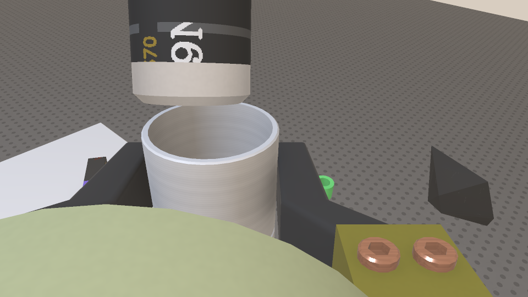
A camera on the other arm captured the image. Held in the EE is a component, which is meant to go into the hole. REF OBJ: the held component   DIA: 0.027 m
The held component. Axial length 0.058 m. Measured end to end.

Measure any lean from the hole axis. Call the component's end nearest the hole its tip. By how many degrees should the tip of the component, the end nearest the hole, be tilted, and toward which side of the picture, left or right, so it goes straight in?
3° to the right
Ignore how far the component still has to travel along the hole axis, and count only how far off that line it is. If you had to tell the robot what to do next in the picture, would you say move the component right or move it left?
I'd say move it right.
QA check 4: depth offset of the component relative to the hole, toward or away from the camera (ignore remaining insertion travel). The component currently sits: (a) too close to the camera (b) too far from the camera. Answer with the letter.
b
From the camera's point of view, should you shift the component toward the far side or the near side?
The near side
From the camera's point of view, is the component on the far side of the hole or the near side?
The far side
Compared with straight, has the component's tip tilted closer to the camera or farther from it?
Closer to the camera.
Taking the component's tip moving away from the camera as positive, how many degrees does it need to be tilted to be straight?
19°
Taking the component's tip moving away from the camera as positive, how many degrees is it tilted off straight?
-19°
